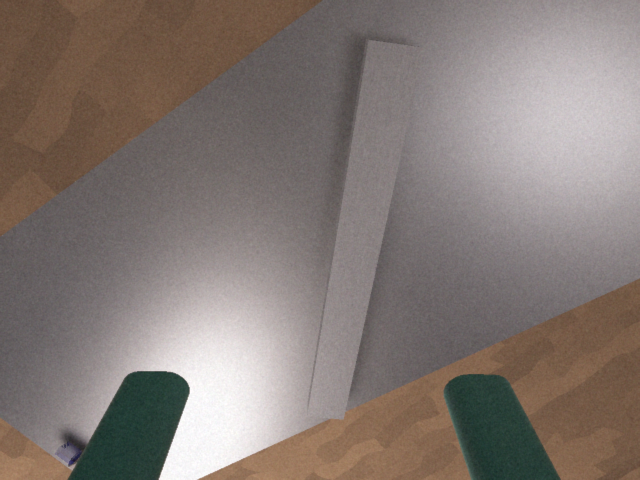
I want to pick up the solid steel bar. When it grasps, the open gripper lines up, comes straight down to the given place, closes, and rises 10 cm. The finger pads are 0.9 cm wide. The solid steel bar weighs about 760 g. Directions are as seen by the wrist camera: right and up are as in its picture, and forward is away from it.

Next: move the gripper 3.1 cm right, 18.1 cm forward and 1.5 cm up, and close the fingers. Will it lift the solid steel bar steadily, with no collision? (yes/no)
yes
